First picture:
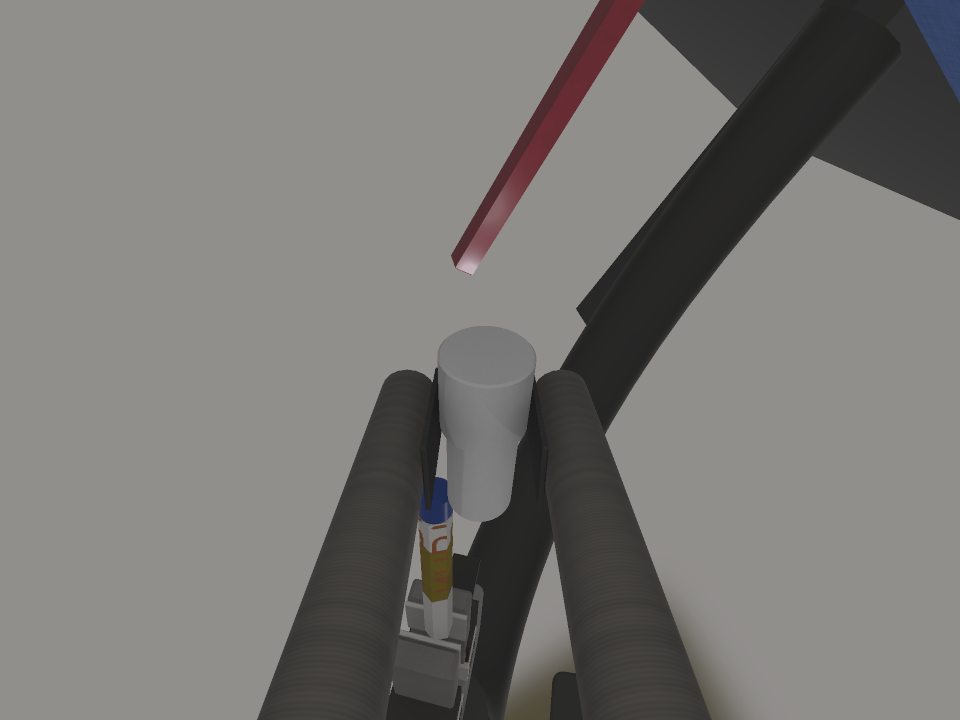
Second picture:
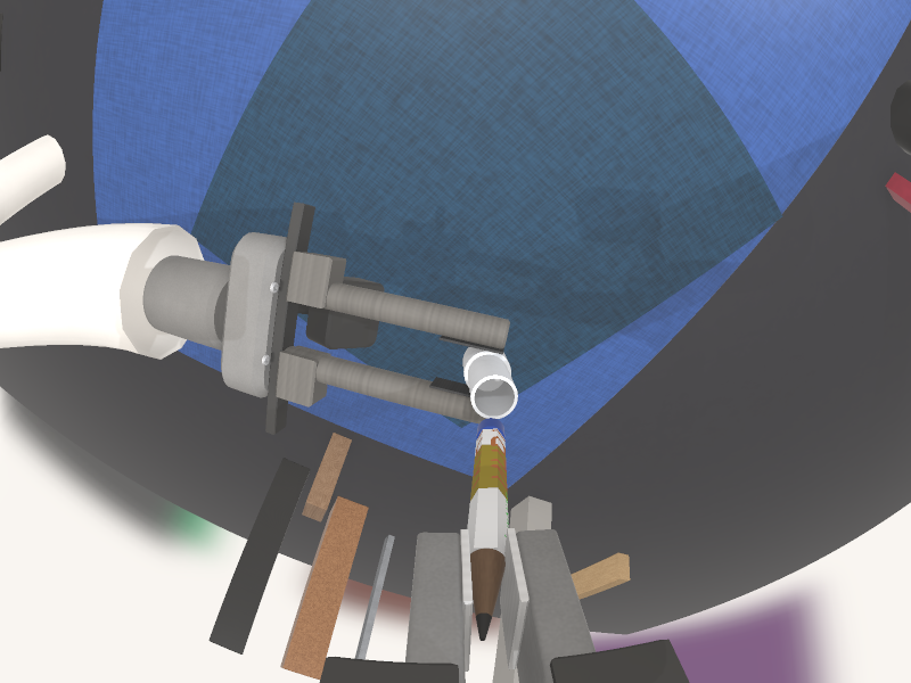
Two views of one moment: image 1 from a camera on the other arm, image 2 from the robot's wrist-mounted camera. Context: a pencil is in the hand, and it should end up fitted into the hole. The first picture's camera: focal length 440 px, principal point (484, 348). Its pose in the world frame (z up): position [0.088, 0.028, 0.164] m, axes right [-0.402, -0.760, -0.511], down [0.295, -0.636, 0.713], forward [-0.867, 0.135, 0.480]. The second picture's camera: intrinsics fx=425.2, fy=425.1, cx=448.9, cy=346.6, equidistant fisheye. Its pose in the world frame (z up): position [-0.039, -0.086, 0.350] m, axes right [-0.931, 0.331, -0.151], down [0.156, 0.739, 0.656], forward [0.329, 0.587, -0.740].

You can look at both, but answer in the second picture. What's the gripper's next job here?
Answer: Tilt the pencil's rear end 5.2° right and 2.6° to the far side, pivoting on its leading end. Shift the pencil 4 mm right and 11 mm to the near side. Then push it straight in.
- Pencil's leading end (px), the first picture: (434, 488)
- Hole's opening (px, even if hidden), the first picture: (479, 492)
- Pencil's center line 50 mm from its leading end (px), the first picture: (437, 592)
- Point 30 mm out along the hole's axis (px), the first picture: (476, 550)
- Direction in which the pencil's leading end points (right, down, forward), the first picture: [0.04, -0.85, -0.53]
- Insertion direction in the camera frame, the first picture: [0.04, -0.79, -0.61]
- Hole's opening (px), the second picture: (494, 397)
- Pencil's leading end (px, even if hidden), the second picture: (490, 429)
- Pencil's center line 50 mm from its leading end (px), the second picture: (488, 506)
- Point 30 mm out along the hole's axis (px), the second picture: (504, 434)
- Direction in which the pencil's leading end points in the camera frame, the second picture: [0.10, -0.22, 0.97]
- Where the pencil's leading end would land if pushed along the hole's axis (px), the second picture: (490, 428)
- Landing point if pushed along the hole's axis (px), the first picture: (434, 486)
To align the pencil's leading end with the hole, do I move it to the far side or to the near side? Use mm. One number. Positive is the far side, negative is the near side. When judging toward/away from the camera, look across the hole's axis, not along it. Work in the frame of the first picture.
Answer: -2
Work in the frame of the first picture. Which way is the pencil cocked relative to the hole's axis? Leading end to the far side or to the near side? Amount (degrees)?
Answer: Far side, 5.8°
